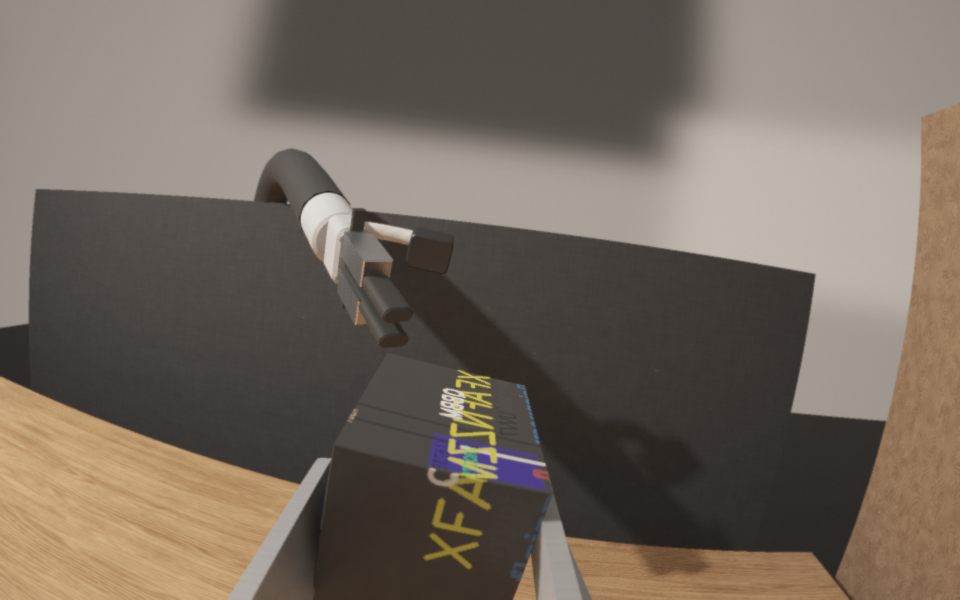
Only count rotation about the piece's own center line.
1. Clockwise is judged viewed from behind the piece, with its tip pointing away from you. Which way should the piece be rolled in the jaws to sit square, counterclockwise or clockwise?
Counterclockwise

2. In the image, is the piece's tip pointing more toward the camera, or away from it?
Away
